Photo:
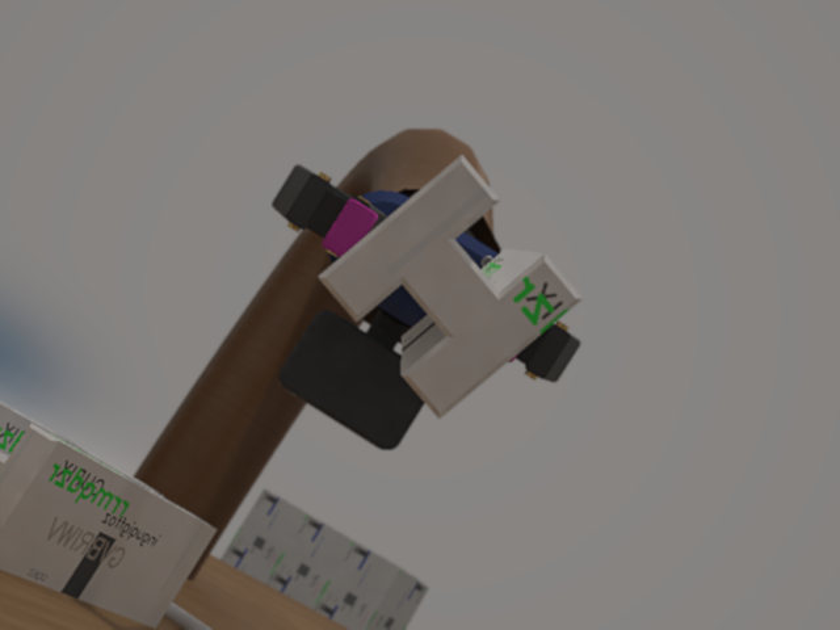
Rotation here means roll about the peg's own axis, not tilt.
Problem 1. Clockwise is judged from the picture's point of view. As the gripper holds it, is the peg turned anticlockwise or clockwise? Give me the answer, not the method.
clockwise
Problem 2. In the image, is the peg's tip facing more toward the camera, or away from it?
toward
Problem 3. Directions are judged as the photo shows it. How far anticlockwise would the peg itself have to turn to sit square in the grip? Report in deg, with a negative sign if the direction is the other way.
18
